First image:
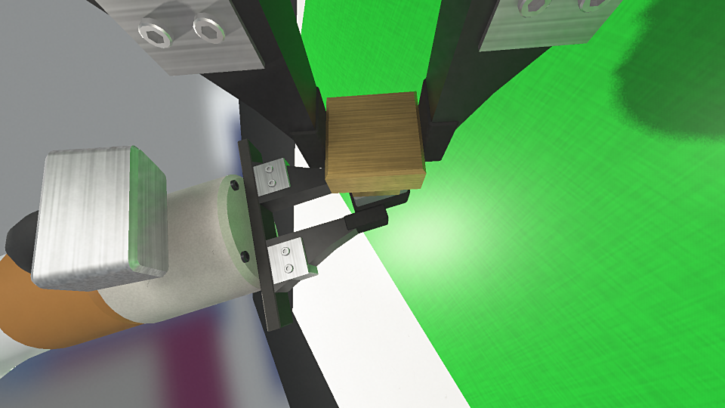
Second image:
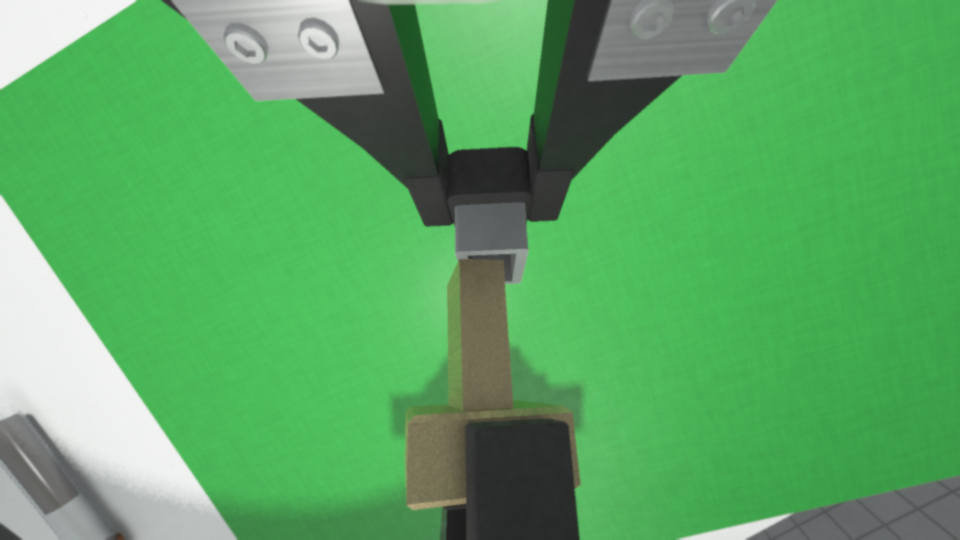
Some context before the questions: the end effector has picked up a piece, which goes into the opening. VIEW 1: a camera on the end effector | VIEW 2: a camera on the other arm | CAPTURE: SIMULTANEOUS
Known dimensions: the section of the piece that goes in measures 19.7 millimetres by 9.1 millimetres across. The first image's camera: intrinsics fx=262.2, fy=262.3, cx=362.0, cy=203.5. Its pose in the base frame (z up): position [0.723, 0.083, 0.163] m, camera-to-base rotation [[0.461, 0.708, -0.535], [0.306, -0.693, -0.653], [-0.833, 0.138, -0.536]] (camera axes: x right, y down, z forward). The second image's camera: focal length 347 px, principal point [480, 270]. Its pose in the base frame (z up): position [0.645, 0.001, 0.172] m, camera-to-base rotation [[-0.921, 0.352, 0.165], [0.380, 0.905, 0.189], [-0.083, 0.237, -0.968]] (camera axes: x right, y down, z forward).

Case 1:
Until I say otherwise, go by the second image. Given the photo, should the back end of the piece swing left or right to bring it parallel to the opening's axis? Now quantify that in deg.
1° left
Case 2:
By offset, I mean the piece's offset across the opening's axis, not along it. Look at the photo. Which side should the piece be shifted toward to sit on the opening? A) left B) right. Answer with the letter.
B
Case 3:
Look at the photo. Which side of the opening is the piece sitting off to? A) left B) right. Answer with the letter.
A
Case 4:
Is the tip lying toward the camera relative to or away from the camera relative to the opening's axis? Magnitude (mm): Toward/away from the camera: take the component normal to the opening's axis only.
2.0 mm toward
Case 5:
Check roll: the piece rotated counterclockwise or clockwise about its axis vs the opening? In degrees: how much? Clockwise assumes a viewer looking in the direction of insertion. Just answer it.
15° clockwise
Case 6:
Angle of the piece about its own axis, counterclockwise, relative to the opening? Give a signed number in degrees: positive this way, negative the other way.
-15
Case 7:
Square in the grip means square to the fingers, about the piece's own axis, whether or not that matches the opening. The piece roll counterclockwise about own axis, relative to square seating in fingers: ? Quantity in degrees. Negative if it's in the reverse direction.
0
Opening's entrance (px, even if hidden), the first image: [377, 176]
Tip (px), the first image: [375, 186]
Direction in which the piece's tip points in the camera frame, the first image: [0.07, 0.32, 0.94]
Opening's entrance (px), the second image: [492, 270]
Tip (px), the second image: [472, 274]
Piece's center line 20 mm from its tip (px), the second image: [475, 366]
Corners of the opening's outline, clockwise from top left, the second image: [467, 255], [516, 253], [512, 281], [473, 283]
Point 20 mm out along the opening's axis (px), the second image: [496, 359]
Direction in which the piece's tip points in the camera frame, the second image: [-0.04, -0.95, 0.31]
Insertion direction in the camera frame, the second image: [-0.03, -0.95, 0.31]
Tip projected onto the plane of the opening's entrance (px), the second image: [472, 267]
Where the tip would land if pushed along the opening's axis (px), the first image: [375, 187]
